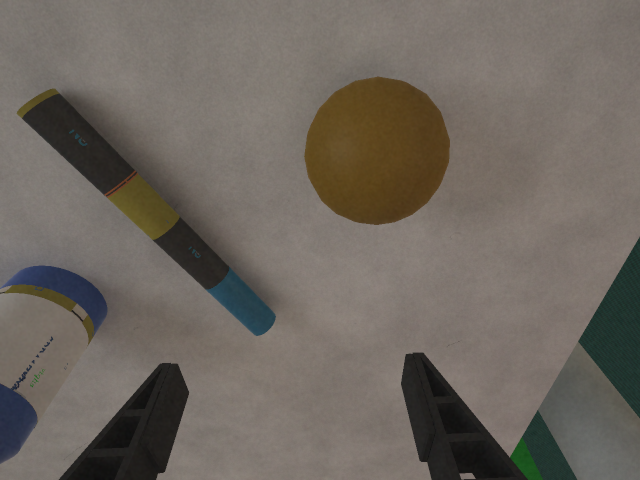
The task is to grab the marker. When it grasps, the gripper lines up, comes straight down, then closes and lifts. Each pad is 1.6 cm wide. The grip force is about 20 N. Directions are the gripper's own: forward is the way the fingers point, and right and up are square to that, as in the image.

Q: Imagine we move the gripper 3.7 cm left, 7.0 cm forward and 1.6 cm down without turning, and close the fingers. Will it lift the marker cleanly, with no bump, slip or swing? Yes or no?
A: Yes

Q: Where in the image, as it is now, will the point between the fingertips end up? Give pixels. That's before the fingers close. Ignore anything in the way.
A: [230, 279]

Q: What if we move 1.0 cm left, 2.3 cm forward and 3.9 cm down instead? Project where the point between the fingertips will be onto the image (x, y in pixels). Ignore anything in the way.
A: [279, 383]

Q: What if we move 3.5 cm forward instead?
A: [296, 301]

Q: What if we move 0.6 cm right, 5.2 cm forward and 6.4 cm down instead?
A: [315, 363]

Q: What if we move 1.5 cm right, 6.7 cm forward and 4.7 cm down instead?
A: [330, 320]

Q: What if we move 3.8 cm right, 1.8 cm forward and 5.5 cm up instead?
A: [411, 199]

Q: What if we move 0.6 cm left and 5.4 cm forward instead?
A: [285, 273]
